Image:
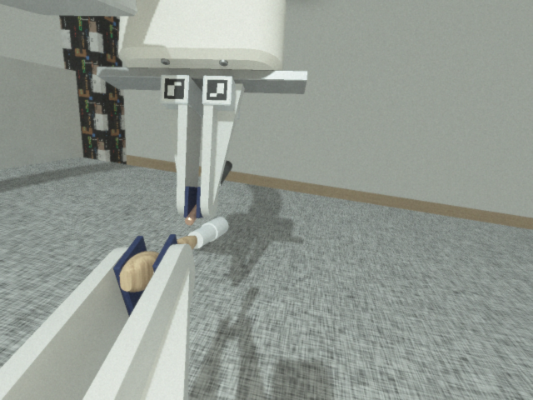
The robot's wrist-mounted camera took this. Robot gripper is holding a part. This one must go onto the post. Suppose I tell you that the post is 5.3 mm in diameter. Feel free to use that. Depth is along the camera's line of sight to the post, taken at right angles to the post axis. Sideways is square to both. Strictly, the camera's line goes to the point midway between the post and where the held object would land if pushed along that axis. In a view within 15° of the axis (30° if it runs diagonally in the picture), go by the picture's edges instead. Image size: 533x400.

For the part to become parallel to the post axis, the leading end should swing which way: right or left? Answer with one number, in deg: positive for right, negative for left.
-16

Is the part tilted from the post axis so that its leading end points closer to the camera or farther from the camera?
Farther

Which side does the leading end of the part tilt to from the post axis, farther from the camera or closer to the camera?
Farther

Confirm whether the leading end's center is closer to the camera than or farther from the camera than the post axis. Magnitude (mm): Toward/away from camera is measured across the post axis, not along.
Closer, 11 mm

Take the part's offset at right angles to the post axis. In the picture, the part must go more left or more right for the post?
More left

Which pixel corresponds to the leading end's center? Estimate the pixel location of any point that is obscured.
x=220, y=225

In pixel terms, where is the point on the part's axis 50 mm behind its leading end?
x=168, y=255

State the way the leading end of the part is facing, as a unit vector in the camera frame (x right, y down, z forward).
[0.23, -0.13, 0.97]

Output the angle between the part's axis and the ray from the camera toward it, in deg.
27°

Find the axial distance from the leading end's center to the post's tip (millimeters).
3 mm

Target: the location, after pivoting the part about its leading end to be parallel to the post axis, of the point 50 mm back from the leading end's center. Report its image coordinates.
x=189, y=292

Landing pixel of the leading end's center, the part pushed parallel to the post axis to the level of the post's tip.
x=221, y=222
